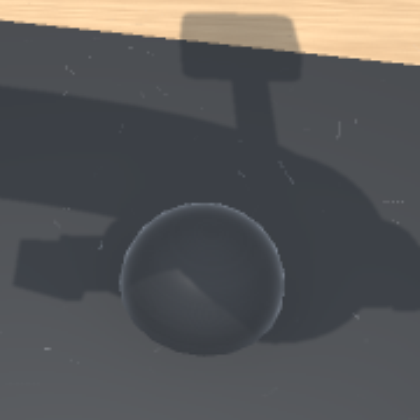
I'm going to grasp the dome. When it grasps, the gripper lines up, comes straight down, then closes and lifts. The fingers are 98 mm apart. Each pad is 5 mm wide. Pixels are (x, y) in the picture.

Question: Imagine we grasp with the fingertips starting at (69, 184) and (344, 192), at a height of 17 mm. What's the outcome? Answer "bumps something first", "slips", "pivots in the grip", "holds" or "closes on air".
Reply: closes on air
